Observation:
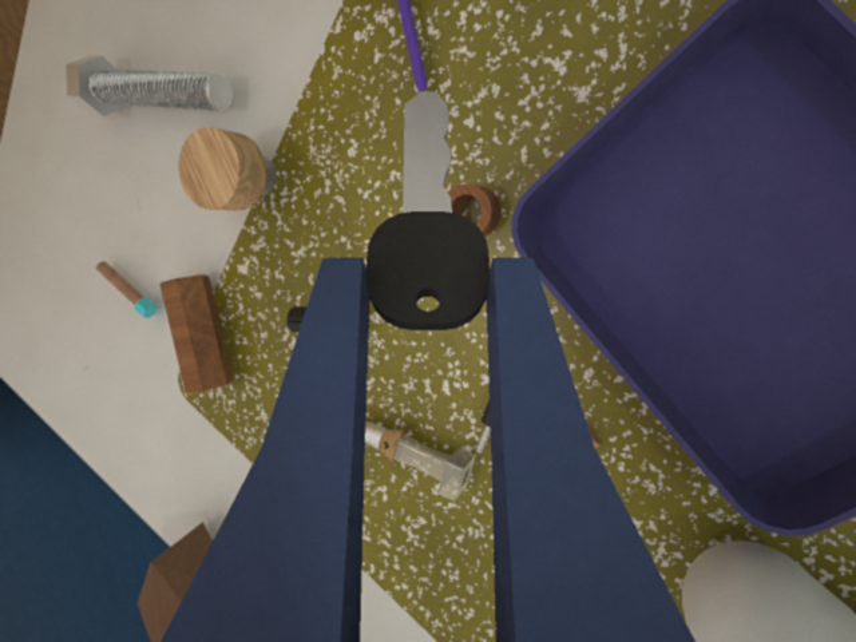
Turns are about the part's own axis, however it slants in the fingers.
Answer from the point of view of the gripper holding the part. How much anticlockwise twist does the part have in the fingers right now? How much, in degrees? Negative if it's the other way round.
0
